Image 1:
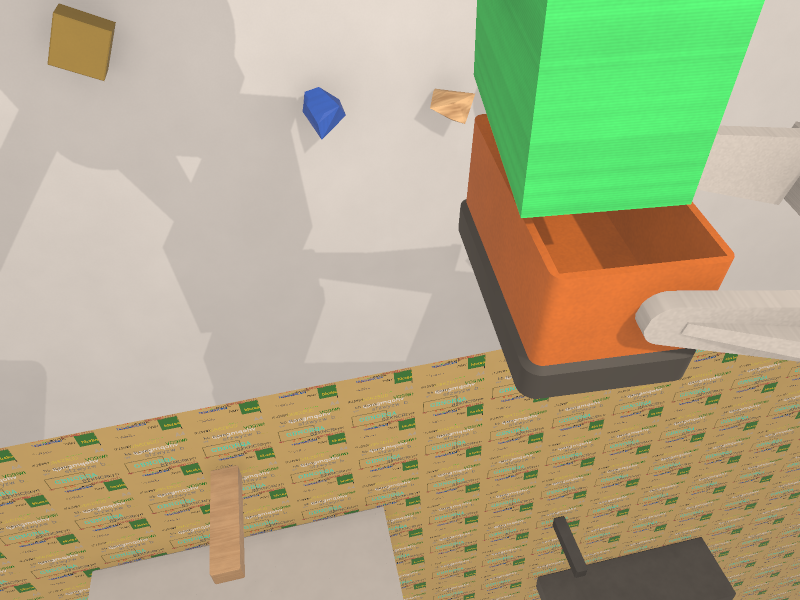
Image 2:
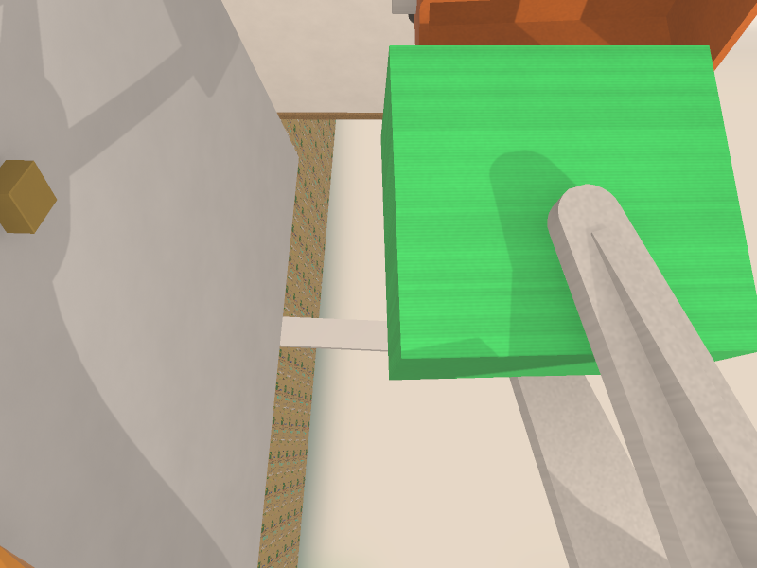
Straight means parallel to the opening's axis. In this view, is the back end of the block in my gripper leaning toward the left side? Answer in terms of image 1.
Yes
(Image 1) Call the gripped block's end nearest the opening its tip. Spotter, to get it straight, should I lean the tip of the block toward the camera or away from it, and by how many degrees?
Toward the camera, 2°
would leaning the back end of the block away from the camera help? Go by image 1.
yes
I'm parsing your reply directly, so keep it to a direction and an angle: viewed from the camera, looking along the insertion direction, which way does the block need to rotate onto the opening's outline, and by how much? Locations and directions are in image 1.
counterclockwise 5°
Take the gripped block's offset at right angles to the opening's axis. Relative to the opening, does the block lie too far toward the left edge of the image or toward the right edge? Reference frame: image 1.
It lies too far toward the left edge.
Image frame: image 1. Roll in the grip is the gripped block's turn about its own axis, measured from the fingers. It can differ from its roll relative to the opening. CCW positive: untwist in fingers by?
-4°
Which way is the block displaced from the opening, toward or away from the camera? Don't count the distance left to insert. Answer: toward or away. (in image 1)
away
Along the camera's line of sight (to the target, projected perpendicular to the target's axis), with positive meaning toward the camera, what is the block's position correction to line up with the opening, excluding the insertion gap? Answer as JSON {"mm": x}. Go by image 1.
{"mm": 7.0}
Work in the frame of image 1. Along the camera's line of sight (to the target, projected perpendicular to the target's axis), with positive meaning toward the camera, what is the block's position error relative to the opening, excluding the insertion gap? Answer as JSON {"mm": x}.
{"mm": -7.0}
